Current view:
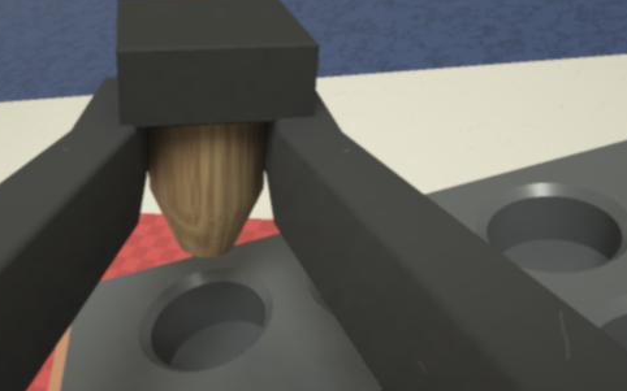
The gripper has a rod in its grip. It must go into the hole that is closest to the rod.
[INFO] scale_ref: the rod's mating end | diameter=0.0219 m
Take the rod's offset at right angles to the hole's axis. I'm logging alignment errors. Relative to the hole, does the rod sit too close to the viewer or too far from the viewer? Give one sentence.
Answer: It sits too far from the viewer.
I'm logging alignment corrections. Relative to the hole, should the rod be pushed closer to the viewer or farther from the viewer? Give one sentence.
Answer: It should be pushed closer to the viewer.
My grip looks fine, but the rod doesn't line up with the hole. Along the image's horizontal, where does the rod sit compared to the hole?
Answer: To the right of it.
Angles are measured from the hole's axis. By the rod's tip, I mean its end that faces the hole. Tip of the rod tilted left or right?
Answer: Left
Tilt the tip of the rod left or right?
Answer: Right
